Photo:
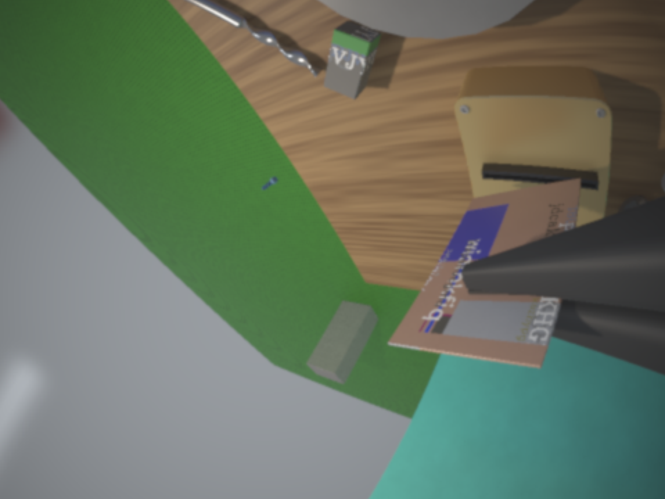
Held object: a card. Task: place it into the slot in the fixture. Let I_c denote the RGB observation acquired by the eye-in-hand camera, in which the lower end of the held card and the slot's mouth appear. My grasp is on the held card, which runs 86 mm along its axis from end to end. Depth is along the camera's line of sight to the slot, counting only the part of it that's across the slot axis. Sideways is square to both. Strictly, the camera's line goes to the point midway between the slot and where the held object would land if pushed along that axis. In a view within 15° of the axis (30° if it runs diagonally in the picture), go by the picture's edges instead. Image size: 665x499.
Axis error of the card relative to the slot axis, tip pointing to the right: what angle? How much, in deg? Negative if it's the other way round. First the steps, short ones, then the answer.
Tip at (523, 189)
50 mm back along its center line: (494, 268)
If it were straight, that would be at (508, 280)
The difference has a component of 15.1 px to the left
At about 2.8 px/mm, that's 15.1 / 2.8 = 5.4 mm
Its tail end leans asin(5.4 / 50) = 6° that way, so its tip points to the right
Final answer: 6
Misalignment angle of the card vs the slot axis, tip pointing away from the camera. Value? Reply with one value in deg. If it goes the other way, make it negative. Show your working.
If it were straight, the card would be seen about 38° from end-on
It's seen about 34° from end-on
Its tail end leans 38 - 34 = 4° nearer to the camera, so its tip points further from the camera
Final answer: 4
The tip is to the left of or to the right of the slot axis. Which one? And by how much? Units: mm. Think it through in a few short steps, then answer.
Tip at (523, 189), slot at (539, 179)
Gap along the axis ≈ 13.3 mm
Pushed straight in, it lands at (525, 171)
Its miss has a component of 14.8 px to the left
Scale that way ≈ 2.08 px/mm
Offset = 14.8 / 2.08 = 7.1 mm
Final answer: Left, 7.1 mm
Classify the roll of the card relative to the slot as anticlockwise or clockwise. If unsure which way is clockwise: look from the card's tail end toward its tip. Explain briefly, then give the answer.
Across its tip, its midline runs from (475, 198) to (577, 179)
Matched to the slot, that would run from (470, 181) to (579, 198)
So it's rolled about 20° anticlockwise
Final answer: Anticlockwise
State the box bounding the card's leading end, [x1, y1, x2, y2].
[475, 178, 577, 199]
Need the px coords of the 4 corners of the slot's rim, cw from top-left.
(485, 174), (594, 184), (594, 187), (485, 177)
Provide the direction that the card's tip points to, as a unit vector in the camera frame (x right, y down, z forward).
[0.64, -0.71, 0.29]
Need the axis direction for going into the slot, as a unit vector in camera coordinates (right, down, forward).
[0.53, -0.79, 0.31]
